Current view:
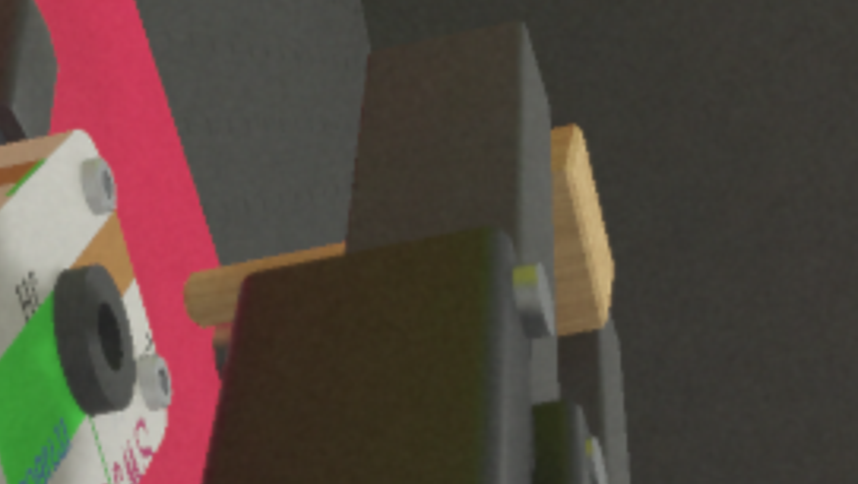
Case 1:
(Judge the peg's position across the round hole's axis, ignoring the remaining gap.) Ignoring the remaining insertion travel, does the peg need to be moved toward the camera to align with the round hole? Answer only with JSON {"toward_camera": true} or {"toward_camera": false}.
{"toward_camera": true}

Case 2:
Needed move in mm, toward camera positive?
1.8 mm

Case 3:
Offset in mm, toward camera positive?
-1.8 mm

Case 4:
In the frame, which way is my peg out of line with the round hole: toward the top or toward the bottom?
top

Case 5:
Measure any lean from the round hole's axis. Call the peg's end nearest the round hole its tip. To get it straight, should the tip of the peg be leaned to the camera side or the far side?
Lean it 2° to the camera side.

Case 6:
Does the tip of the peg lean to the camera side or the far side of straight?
It leans to the far side, by 2°.

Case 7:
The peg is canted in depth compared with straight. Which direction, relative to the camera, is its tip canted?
Away from the camera
